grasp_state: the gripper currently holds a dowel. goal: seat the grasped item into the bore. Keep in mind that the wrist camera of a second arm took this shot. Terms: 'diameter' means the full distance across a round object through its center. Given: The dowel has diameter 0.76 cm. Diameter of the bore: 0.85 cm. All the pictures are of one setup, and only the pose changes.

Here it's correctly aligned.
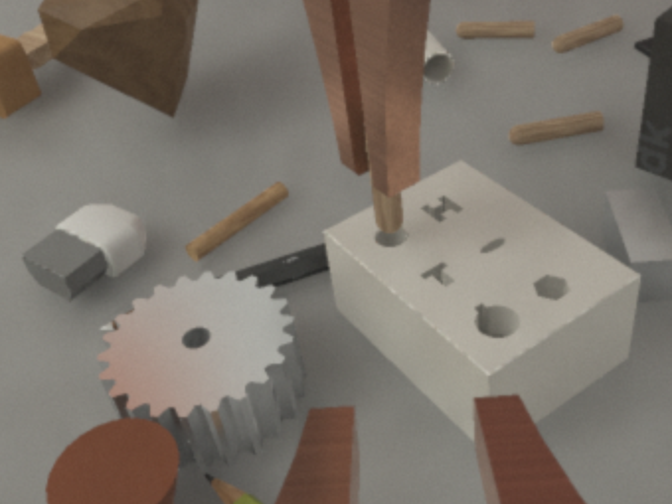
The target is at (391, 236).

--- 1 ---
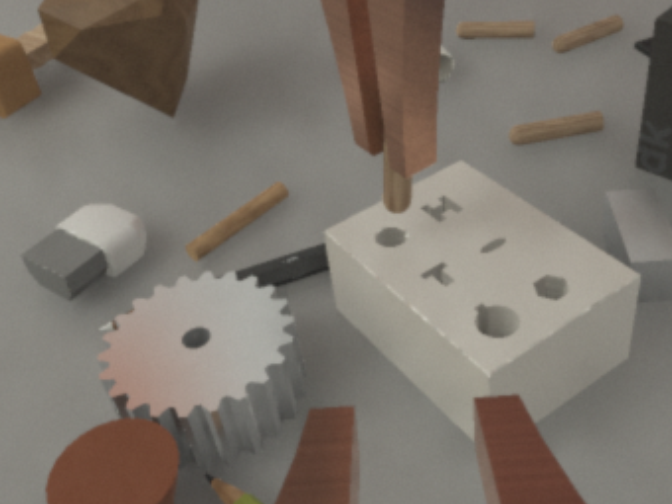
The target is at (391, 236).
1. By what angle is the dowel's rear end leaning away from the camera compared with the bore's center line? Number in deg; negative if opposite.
-2.0
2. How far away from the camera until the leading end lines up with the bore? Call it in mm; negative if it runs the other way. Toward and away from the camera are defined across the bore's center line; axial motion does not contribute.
-1.6
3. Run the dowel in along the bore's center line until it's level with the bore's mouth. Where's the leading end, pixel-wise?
(398, 231)
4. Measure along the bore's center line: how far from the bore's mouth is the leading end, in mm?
7.4 mm

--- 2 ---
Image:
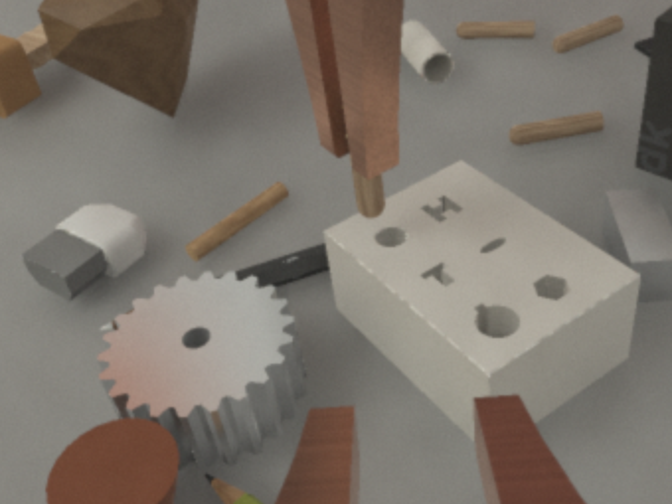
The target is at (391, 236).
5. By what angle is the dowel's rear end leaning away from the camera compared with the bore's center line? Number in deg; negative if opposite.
1.9
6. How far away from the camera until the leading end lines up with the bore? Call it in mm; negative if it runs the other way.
-1.7
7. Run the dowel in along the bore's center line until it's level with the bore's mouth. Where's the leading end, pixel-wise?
(374, 234)
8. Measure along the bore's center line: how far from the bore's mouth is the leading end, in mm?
6.5 mm

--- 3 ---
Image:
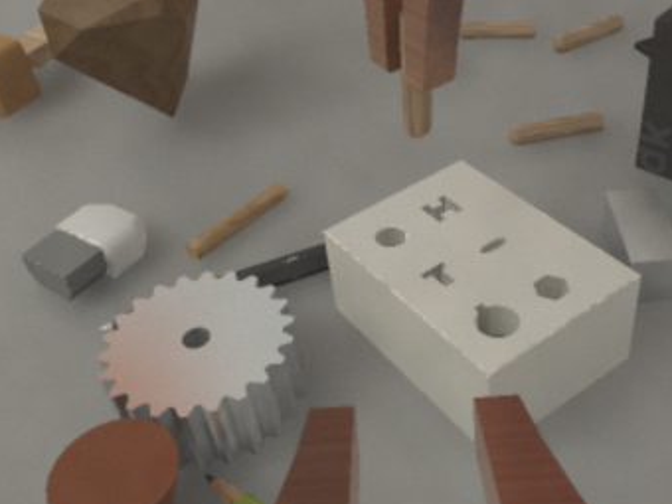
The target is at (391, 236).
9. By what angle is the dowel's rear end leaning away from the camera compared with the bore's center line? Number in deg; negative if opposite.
-1.6
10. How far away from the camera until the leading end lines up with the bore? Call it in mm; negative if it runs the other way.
-9.0
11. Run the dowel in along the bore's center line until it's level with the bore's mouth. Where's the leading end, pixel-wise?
(422, 212)
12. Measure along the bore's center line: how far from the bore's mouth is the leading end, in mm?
25.6 mm

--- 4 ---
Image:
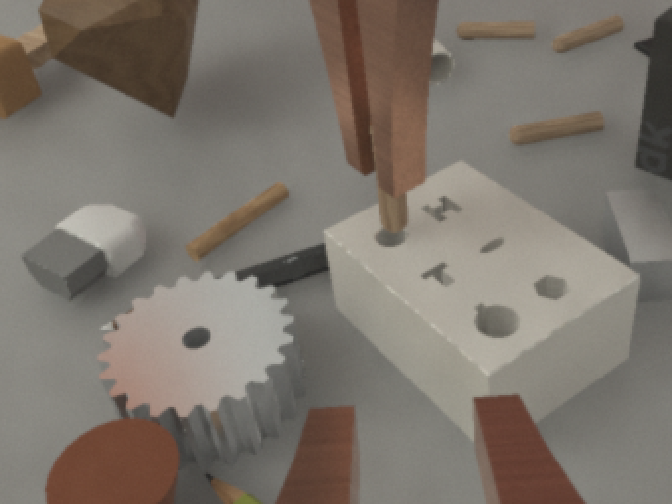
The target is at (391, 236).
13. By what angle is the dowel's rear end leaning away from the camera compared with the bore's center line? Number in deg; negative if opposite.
-0.5
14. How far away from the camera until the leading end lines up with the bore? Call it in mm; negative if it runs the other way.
-1.1
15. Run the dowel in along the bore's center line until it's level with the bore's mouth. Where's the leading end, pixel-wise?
(395, 233)
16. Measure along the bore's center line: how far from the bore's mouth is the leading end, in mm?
1.3 mm

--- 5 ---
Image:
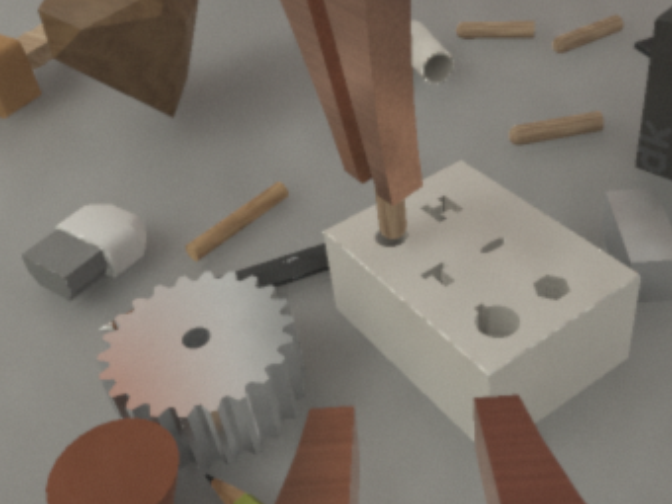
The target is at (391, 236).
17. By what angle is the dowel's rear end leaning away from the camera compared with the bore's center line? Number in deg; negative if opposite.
-0.3
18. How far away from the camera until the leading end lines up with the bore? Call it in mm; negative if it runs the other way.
1.1
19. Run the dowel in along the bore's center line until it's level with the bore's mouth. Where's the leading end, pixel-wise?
(394, 238)
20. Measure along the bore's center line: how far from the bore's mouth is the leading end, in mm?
1.1 mm

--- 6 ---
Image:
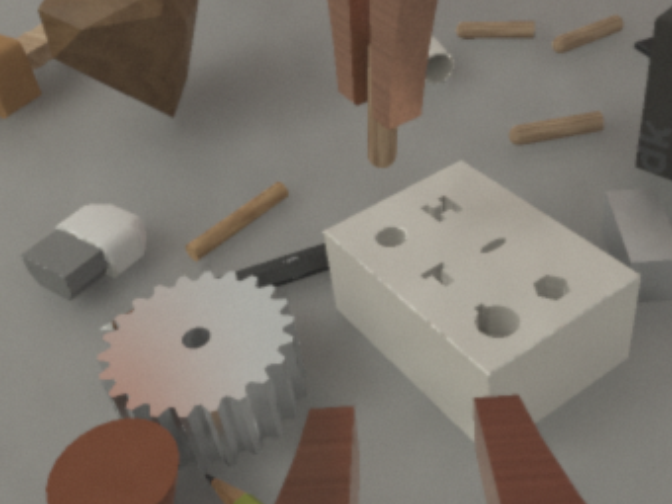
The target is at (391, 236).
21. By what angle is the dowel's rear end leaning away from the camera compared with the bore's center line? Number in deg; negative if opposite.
-4.1
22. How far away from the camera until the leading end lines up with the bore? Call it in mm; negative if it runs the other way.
-4.5
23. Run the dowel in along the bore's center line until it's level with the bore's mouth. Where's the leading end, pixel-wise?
(388, 225)
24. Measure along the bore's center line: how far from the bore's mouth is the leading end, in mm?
20.5 mm

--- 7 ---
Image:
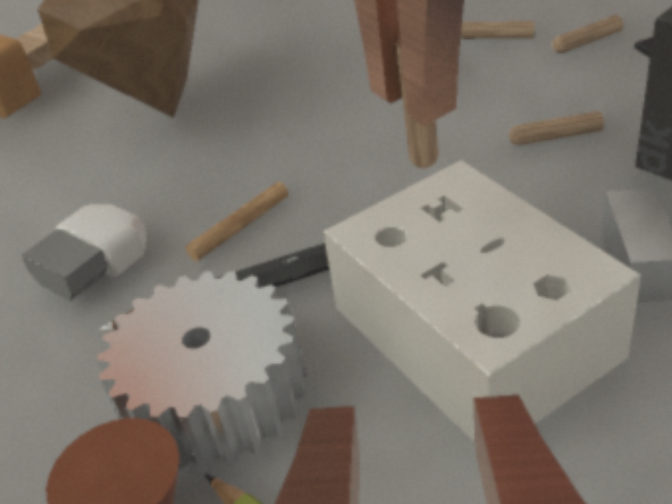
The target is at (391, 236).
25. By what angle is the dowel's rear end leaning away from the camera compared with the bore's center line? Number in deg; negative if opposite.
0.5
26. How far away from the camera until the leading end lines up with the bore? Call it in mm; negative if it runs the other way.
-1.6
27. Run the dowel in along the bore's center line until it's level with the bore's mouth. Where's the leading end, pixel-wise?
(428, 229)
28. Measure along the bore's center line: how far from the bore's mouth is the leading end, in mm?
21.1 mm
